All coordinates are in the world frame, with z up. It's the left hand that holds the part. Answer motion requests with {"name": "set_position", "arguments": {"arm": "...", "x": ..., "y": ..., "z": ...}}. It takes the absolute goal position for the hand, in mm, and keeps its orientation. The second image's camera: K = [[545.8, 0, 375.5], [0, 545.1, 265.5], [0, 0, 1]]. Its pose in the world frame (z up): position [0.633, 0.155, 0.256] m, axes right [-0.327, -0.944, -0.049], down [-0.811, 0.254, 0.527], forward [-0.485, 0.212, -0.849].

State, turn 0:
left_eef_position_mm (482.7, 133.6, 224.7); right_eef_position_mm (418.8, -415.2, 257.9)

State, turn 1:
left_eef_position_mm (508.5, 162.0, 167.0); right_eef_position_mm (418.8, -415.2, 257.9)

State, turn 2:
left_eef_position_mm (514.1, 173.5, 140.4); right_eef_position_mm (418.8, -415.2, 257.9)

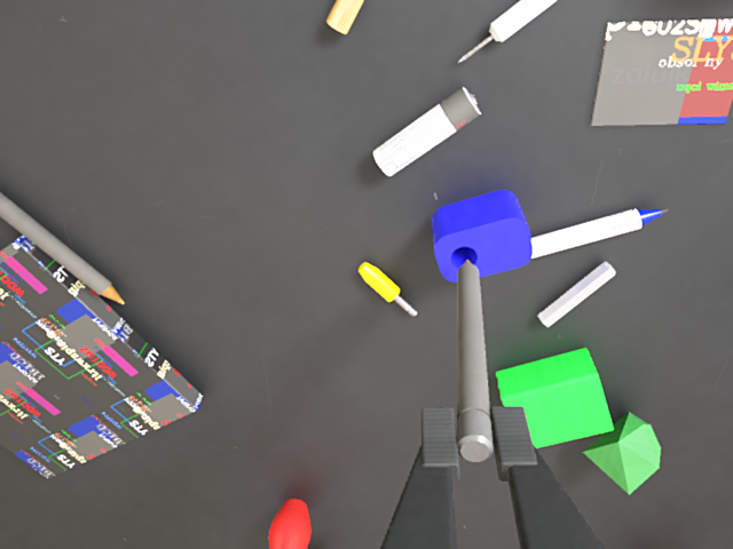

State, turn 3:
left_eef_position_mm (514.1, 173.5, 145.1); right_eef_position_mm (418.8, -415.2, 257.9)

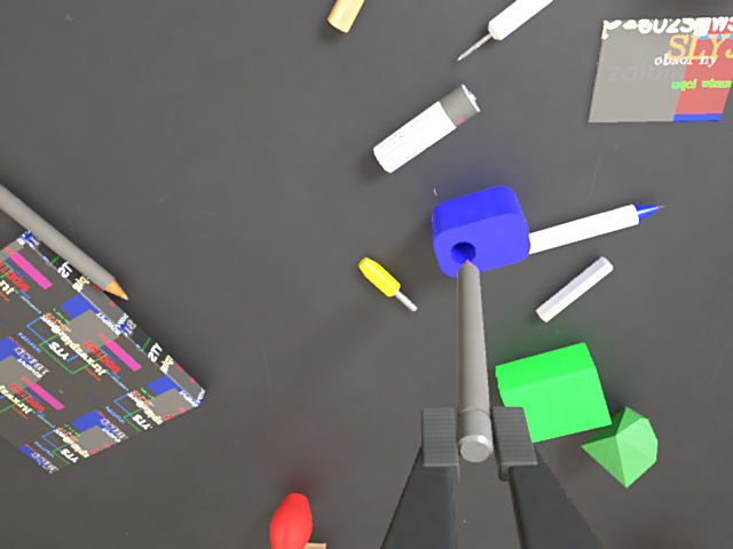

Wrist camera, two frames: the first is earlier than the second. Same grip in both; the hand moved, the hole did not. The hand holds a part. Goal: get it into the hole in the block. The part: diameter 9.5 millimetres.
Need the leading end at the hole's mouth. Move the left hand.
{"name": "set_position", "arguments": {"arm": "left", "x": 511.2, "y": 175.1, "z": 132.6}}

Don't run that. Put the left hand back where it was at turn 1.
{"name": "set_position", "arguments": {"arm": "left", "x": 508.5, "y": 162.0, "z": 167.0}}

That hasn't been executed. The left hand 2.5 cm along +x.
{"name": "set_position", "arguments": {"arm": "left", "x": 539.1, "y": 173.5, "z": 145.1}}
